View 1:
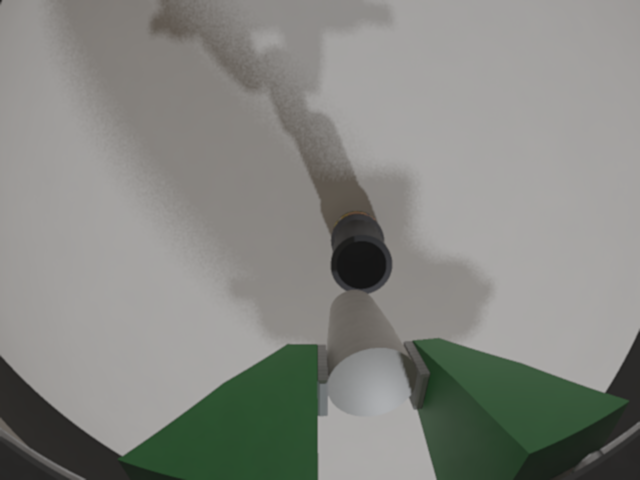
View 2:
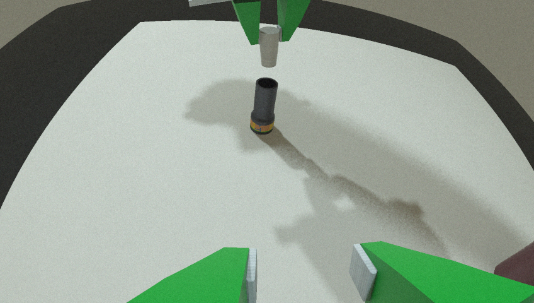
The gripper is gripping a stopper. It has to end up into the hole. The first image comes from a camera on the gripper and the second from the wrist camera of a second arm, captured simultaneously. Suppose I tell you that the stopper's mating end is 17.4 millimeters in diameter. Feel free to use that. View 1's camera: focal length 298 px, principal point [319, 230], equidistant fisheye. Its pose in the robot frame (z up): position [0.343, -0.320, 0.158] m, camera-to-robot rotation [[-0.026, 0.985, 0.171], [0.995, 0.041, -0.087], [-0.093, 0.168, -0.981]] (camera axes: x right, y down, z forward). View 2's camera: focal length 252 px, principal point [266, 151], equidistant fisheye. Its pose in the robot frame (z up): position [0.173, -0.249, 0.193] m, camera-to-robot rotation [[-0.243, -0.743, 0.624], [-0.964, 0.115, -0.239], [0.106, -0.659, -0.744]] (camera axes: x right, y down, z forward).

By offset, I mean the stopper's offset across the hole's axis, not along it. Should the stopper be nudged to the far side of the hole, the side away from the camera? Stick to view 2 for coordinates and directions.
No
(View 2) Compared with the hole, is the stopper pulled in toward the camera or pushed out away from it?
Pushed out
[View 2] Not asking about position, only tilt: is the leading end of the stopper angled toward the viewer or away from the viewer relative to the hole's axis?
away
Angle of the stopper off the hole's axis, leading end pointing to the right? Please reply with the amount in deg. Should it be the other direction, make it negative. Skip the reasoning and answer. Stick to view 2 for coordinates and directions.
5
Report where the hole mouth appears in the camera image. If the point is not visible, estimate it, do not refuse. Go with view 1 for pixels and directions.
[361, 265]
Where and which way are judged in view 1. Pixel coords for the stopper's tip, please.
[353, 311]
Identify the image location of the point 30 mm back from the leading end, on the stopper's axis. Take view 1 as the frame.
[368, 368]
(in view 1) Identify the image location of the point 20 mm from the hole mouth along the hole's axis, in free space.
[364, 285]
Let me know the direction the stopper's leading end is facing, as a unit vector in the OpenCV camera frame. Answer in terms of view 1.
[-0.01, -0.16, 0.99]
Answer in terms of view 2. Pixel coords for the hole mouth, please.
[267, 83]
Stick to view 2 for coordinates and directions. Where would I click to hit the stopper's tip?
[268, 63]
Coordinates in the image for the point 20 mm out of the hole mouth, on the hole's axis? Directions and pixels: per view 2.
[269, 65]
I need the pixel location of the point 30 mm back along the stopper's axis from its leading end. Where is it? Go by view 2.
[269, 36]
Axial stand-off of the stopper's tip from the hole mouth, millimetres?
16.0 mm
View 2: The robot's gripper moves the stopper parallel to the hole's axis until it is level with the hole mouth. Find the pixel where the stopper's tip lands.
[267, 77]
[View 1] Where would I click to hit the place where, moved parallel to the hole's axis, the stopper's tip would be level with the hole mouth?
[352, 292]
